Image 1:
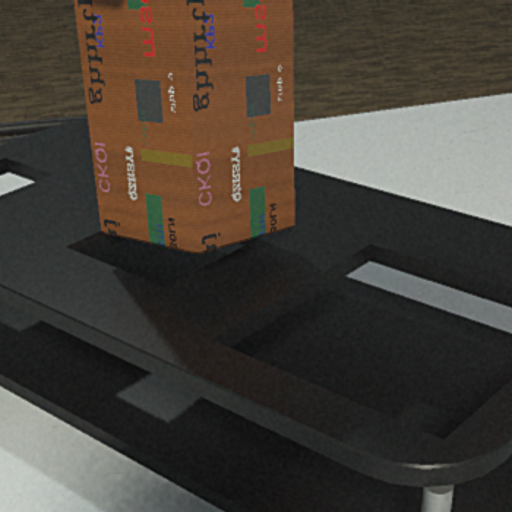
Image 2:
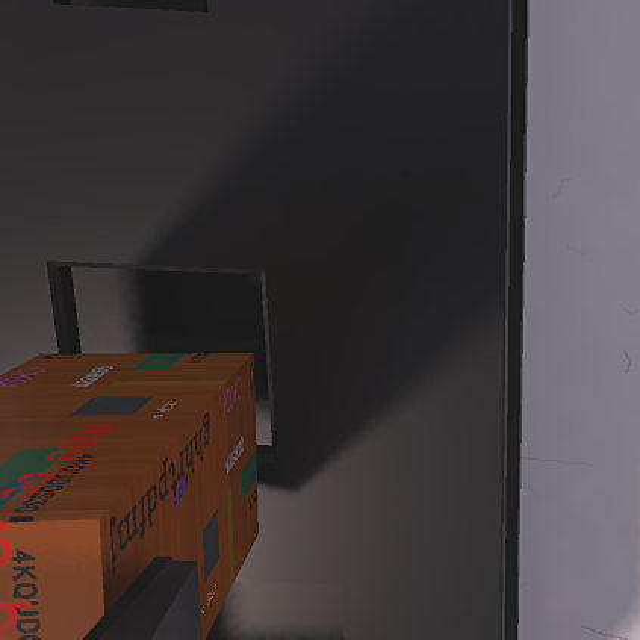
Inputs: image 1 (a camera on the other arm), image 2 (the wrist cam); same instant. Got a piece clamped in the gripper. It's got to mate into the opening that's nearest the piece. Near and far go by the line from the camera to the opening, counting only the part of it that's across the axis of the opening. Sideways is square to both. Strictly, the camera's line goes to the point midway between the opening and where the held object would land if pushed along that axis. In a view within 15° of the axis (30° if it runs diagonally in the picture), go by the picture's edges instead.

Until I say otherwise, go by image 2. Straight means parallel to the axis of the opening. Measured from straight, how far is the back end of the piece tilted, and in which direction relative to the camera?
11°, toward the camera
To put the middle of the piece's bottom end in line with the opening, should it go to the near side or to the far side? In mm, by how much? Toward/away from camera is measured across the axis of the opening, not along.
near side, 8 mm
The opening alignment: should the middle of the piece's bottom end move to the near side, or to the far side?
near side
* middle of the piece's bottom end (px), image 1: (198, 230)
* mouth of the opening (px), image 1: (166, 240)
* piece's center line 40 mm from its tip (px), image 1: (186, 32)
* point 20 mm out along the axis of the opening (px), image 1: (155, 155)
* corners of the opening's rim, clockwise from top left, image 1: (71, 246), (167, 203), (260, 234), (165, 284)
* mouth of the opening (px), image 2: (165, 365)
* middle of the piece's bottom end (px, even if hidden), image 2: (155, 445)
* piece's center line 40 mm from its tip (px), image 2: (44, 560)
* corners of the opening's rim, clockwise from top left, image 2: (54, 267), (258, 276), (270, 457), (77, 450)
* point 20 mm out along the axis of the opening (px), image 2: (99, 416)
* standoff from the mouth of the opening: 5 mm
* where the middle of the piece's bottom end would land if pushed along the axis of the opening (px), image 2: (171, 430)
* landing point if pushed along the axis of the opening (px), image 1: (201, 253)
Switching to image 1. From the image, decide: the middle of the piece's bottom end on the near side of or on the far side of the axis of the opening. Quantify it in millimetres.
near side, 9 mm
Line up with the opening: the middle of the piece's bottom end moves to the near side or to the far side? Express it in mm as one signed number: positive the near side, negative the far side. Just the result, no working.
-9
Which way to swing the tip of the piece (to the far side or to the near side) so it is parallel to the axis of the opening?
far side
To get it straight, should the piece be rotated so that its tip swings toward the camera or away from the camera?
Away from the camera
